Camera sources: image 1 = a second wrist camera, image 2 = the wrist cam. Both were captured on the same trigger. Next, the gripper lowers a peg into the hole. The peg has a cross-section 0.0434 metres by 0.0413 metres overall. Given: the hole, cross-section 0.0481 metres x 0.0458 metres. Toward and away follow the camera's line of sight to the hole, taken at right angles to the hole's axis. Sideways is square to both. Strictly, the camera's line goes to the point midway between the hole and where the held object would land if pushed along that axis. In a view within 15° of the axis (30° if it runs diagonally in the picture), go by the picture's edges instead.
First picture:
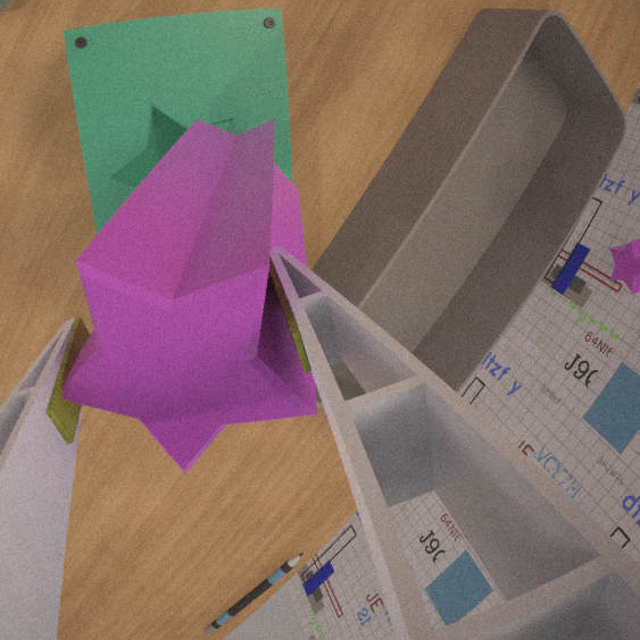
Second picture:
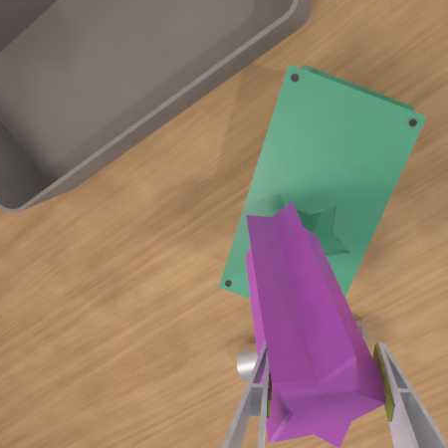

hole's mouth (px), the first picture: (181, 166)
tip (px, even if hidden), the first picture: (237, 168)
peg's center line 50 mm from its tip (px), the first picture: (223, 215)
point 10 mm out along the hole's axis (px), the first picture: (186, 172)
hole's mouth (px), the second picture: (308, 237)
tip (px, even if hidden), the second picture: (277, 234)
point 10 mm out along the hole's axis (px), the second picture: (306, 243)
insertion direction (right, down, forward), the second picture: [0.12, -0.32, 0.94]
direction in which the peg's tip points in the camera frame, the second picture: [-0.20, -0.42, 0.88]
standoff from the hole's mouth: 13.3 mm
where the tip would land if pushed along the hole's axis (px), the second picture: (281, 226)
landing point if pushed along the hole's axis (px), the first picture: (227, 161)
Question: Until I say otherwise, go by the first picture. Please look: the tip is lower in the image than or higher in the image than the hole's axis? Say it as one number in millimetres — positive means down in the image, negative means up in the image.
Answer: -1.6
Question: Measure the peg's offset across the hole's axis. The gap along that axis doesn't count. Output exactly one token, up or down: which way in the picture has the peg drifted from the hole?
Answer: up
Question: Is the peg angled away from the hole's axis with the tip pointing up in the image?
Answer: yes
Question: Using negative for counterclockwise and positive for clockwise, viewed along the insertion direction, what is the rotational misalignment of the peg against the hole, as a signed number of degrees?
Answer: -15°
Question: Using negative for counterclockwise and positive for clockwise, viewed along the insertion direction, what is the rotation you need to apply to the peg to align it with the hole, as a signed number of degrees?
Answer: +15°
